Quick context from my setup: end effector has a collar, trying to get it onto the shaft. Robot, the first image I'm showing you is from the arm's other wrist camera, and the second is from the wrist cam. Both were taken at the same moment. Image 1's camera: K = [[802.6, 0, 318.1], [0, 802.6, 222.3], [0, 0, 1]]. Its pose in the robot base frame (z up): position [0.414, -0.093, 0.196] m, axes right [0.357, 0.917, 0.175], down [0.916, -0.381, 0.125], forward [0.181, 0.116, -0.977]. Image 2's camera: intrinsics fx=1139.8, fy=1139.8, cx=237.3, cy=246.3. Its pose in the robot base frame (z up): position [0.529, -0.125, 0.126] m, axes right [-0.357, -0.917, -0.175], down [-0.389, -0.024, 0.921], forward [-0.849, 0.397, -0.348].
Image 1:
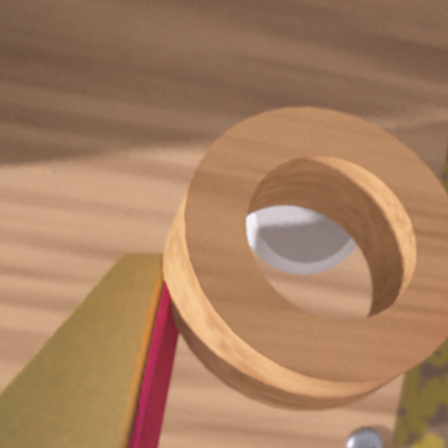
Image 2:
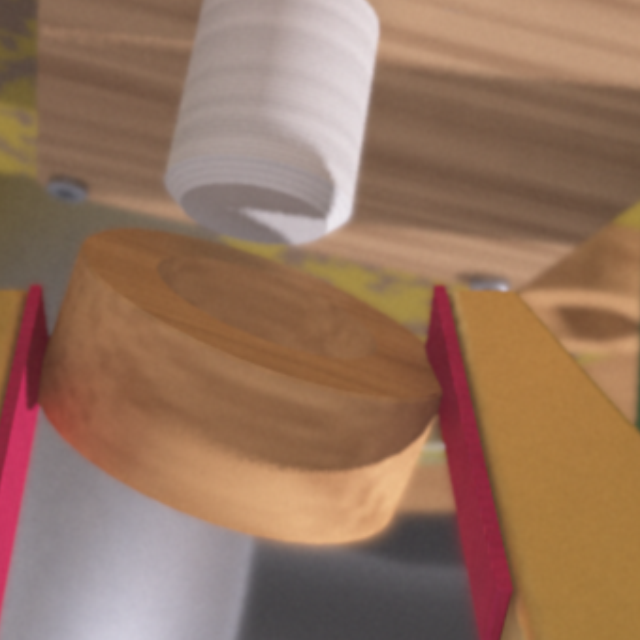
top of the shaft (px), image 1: [307, 211]

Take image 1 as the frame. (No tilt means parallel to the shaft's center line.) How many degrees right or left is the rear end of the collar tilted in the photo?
11° right.

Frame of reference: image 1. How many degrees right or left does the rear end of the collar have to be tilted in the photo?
11° left.

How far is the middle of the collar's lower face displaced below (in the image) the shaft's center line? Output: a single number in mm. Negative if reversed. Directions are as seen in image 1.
7
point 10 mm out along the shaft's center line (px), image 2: [236, 309]
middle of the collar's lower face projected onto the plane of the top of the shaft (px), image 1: [285, 262]
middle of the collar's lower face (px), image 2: [267, 304]

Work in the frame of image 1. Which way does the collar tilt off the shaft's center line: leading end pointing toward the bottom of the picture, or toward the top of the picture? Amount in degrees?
32° down
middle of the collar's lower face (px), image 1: [297, 277]
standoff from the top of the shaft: 11 mm
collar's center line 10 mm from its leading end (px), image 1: [324, 246]
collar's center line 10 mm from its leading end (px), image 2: [230, 402]
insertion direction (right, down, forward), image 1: [-0.18, -0.12, 0.98]
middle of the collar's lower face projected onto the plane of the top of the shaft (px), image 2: [287, 191]
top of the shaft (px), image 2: [253, 215]

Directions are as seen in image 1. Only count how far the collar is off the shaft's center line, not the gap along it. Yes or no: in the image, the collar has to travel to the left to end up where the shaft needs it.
No

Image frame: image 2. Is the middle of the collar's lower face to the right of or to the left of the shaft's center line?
right
